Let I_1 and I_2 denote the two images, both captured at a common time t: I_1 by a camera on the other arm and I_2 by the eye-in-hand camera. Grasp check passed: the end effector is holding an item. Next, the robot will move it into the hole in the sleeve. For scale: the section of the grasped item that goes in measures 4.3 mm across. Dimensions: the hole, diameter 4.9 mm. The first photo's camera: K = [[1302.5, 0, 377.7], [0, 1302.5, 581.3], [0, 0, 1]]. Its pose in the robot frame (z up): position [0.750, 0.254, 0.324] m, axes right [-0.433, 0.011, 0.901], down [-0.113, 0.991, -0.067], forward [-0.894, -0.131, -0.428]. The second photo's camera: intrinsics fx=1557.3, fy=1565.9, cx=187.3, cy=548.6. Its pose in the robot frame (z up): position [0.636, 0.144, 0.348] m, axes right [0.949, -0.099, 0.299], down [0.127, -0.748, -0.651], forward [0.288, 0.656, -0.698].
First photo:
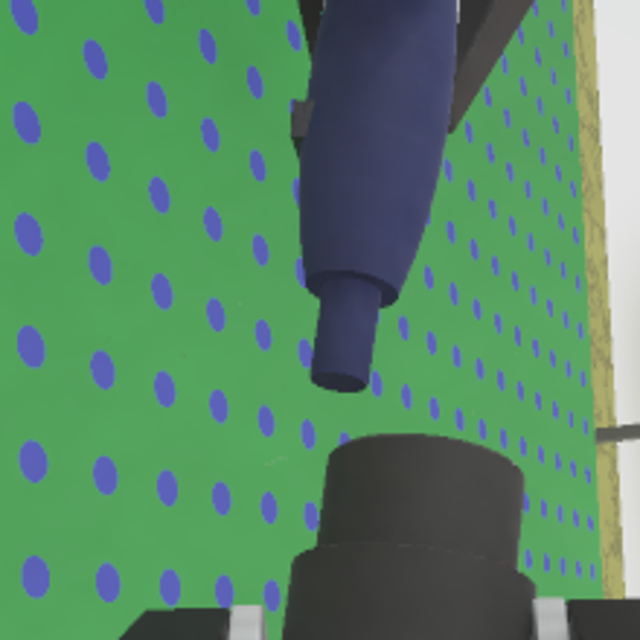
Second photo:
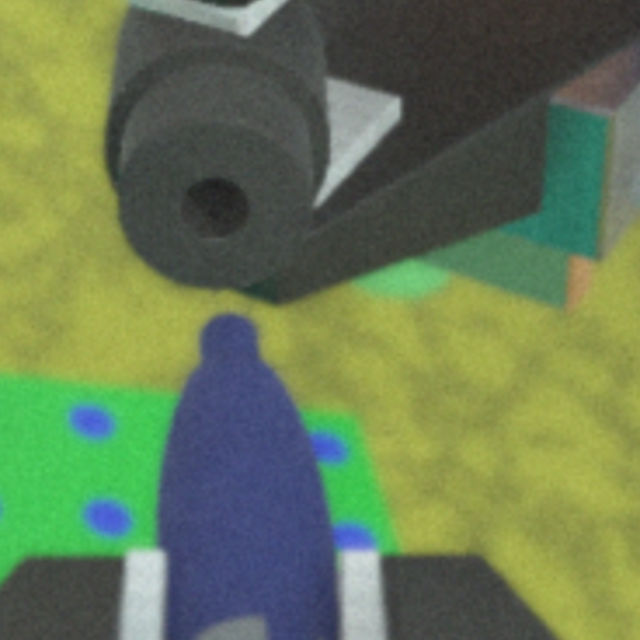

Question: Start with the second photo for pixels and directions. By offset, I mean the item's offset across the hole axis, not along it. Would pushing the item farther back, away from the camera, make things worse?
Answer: Yes

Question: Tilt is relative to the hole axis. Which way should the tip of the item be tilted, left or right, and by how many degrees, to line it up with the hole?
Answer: Right, 3 degrees

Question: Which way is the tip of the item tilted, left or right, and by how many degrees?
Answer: Left, 3 degrees

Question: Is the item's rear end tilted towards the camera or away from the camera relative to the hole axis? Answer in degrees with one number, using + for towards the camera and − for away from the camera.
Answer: 1

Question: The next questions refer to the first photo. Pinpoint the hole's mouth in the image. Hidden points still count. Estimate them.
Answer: [426, 467]

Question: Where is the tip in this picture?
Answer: [338, 382]

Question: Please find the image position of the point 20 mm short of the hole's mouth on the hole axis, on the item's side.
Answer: [455, 214]

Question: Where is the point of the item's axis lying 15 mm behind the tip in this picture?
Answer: [366, 191]

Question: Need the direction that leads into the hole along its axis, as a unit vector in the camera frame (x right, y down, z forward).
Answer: [-0.12, 0.96, -0.24]

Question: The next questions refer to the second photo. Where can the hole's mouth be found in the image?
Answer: [214, 209]

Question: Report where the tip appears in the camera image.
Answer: [228, 336]

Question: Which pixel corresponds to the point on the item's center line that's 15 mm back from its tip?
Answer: [238, 467]

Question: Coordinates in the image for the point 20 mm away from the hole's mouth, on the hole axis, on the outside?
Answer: [209, 378]

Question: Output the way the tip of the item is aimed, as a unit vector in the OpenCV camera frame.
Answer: [-0.02, -0.66, 0.75]

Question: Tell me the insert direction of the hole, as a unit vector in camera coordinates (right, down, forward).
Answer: [0.03, -0.67, 0.74]

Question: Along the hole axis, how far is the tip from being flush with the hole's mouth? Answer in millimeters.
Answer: 6 mm

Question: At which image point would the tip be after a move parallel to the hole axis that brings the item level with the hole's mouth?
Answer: [229, 292]

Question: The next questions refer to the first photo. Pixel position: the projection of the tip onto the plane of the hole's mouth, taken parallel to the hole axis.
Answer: [329, 455]
